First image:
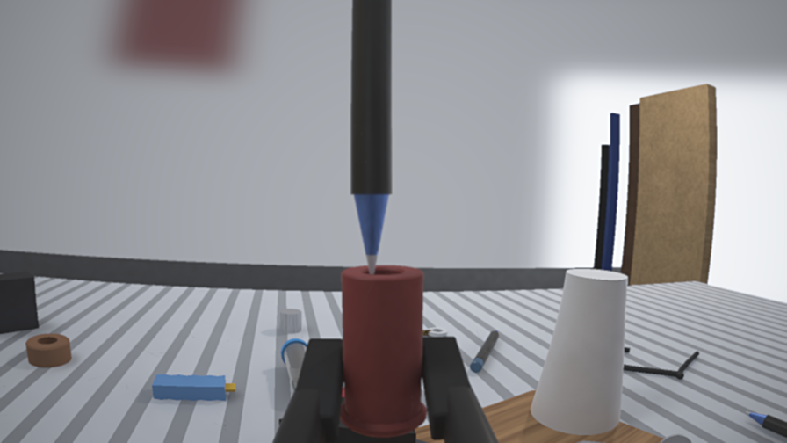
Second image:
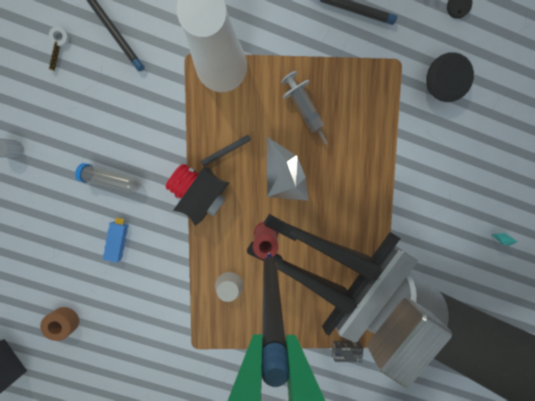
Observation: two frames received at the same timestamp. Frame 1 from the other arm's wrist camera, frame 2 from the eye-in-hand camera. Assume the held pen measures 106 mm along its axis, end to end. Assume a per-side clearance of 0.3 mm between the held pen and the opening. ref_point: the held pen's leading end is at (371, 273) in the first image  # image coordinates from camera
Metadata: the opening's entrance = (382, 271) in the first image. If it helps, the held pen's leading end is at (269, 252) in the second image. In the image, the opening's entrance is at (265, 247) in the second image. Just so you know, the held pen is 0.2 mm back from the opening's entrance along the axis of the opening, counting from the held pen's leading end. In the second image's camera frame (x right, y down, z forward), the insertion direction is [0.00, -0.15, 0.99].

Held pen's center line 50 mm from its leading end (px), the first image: (371, 53)
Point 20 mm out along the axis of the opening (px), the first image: (382, 186)
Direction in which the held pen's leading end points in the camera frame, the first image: [0.00, 1.00, 0.08]
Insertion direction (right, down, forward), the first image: [0.00, 1.00, 0.06]
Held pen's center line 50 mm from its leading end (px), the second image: (271, 287)
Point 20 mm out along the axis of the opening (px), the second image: (265, 257)
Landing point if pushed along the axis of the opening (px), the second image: (269, 252)
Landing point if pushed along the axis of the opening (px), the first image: (371, 274)
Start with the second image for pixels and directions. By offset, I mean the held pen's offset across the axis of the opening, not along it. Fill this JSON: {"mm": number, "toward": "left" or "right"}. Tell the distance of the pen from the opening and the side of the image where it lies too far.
{"mm": 2.8, "toward": "right"}
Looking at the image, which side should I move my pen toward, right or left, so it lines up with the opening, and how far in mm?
Left, 2.8 mm
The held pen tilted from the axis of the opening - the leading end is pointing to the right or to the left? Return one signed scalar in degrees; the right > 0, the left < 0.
-1
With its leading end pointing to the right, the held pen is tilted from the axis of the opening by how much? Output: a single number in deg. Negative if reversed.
-1
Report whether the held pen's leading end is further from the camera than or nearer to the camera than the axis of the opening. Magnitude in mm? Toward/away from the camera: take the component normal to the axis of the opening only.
Further, 4.5 mm
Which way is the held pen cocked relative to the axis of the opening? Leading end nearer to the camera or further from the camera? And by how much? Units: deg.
Nearer, 1°
